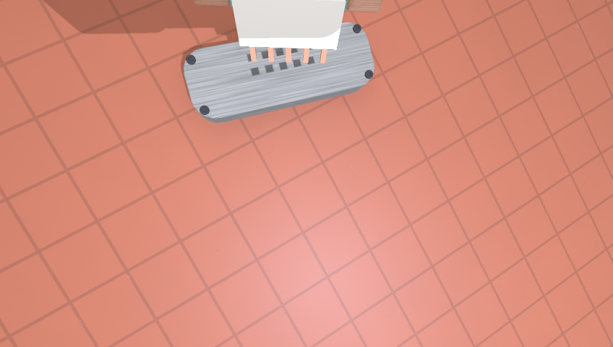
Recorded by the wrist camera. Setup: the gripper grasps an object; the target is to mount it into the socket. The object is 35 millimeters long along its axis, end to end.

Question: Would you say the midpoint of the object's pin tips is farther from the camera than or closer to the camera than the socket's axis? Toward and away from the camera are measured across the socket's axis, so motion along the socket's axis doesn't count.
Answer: Closer
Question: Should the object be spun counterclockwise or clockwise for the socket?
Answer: Counterclockwise
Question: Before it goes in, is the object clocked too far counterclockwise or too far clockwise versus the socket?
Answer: clockwise
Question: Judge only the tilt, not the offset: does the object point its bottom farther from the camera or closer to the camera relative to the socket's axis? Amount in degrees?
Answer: 19.5 degrees closer
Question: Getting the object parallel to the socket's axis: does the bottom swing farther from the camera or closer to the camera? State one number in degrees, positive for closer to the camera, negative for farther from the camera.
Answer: -19.5
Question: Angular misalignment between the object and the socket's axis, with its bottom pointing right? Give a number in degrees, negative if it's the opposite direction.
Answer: +10.1
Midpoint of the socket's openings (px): (281, 58)
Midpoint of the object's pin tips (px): (288, 53)
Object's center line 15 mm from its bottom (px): (288, 27)
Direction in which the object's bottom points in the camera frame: [-0.06, 0.38, 0.92]
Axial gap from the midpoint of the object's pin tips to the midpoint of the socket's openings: 24.9 mm
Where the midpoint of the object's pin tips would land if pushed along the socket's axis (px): (283, 72)
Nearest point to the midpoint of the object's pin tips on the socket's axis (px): (286, 36)
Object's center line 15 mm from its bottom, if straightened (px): (292, 38)
